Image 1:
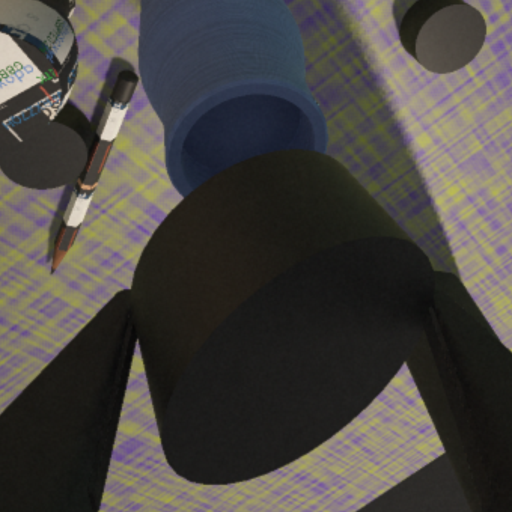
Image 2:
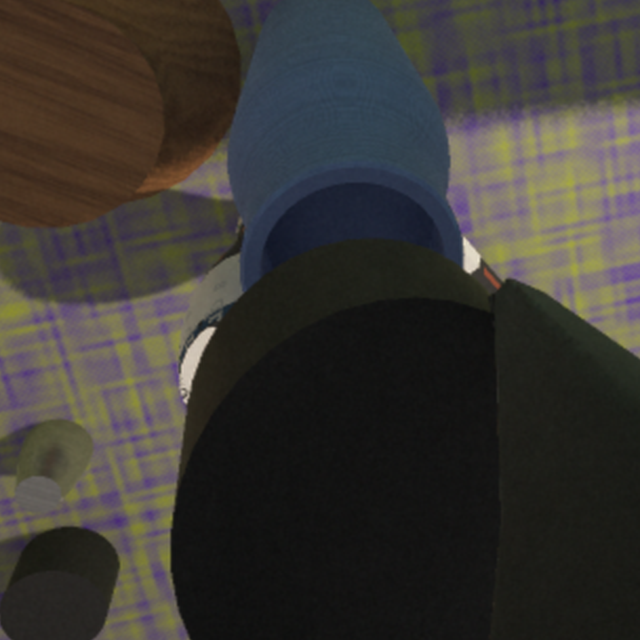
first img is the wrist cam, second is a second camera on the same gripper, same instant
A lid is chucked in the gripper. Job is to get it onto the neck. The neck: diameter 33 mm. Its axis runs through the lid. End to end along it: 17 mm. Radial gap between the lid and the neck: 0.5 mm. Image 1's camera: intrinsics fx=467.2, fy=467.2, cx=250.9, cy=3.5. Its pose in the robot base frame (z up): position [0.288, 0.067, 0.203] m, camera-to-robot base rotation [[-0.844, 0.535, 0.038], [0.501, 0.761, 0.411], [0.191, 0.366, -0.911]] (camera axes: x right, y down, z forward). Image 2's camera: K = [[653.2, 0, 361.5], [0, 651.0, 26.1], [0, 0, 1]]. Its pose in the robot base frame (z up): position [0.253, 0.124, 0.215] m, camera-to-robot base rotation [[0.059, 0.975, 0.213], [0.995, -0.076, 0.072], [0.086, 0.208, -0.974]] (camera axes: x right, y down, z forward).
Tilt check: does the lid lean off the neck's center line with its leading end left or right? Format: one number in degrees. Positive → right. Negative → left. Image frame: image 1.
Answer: -13.4
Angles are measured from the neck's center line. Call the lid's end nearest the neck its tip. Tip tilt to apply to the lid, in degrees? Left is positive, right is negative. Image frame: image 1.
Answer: -13.4°
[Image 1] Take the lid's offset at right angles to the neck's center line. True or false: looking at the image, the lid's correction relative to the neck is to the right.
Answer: True
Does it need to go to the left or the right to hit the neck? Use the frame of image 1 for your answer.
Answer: right
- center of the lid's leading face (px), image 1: (256, 254)
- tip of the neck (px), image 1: (249, 153)
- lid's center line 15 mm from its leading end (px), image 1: (306, 348)
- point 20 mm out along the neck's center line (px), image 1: (273, 235)
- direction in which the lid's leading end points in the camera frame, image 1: [-0.42, -0.34, 0.84]
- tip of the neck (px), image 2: (353, 268)
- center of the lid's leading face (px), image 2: (361, 407)
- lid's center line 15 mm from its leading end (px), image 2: (392, 501)
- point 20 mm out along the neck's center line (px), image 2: (366, 367)
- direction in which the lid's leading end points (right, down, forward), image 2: [-0.19, 0.01, 0.98]
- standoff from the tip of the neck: 22 mm
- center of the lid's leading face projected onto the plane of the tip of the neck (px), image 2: (348, 288)
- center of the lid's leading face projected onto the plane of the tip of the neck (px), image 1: (233, 158)
